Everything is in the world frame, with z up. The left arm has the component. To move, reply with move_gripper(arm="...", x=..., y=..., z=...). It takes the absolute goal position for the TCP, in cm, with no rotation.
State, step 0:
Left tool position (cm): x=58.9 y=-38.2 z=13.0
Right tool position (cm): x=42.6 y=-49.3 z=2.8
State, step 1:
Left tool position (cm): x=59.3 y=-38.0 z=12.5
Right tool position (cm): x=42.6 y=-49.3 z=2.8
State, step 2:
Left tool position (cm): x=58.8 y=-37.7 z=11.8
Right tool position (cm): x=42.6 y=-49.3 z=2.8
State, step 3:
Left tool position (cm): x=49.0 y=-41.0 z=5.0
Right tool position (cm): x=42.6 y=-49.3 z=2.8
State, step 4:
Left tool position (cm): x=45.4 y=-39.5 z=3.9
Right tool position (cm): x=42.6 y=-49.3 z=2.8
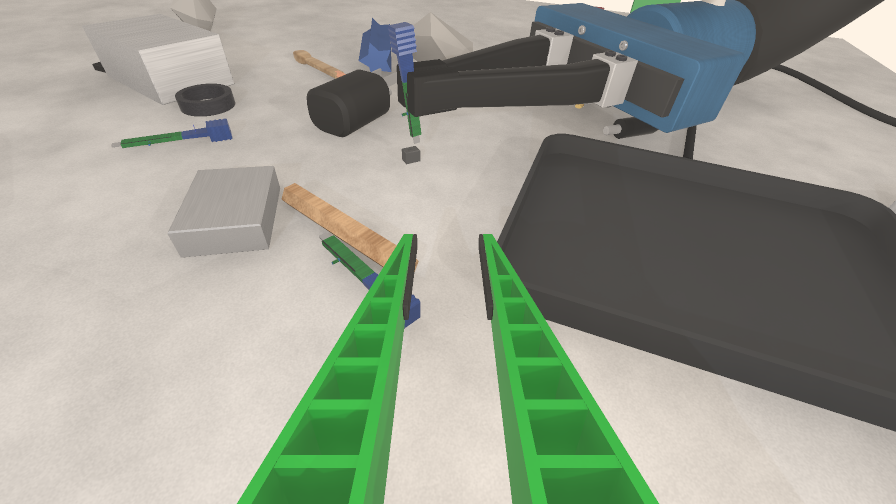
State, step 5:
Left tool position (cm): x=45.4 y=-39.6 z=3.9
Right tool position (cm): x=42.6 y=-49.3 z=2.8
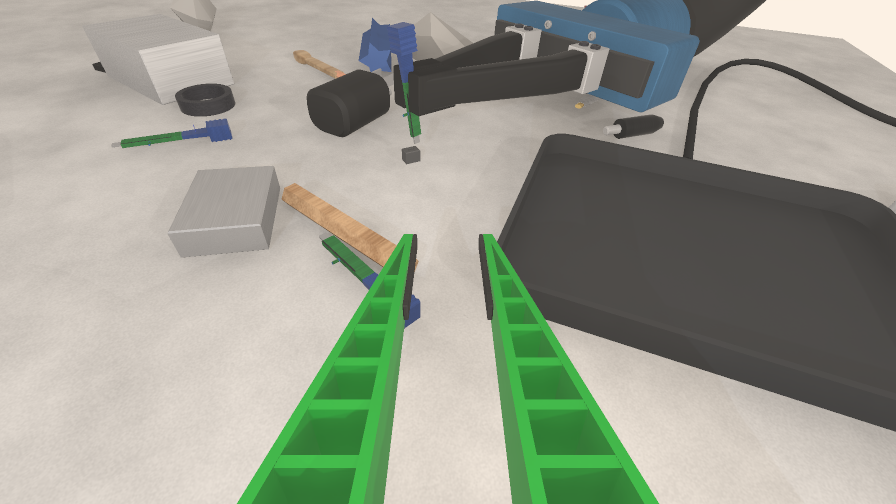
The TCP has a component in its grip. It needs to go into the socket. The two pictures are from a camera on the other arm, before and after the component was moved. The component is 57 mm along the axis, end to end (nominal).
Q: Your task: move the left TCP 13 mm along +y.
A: move_gripper(arm="left", x=45.4, y=-38.3, z=3.9)
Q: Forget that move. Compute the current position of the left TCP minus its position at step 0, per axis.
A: x=-13.5 y=-1.4 z=-9.1
